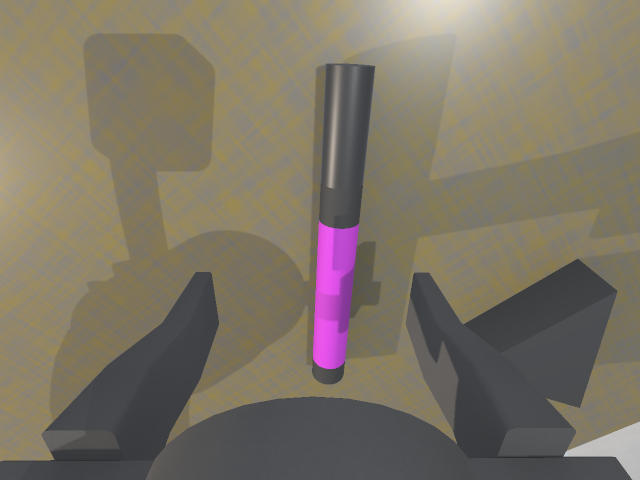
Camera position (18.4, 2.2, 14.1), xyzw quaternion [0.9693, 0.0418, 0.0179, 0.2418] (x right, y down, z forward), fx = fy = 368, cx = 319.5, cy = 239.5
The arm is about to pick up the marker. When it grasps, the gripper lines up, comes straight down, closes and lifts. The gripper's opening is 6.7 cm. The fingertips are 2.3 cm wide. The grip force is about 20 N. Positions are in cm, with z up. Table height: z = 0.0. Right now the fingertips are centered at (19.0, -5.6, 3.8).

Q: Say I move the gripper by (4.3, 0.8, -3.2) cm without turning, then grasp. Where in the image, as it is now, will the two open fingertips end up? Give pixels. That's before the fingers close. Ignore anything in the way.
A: (338, 245) and (497, 245)

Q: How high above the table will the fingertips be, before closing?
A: 0.6 cm

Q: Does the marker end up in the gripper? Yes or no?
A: No

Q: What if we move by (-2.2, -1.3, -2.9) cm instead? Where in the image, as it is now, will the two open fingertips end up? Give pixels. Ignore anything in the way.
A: (180, 279) and (336, 279)
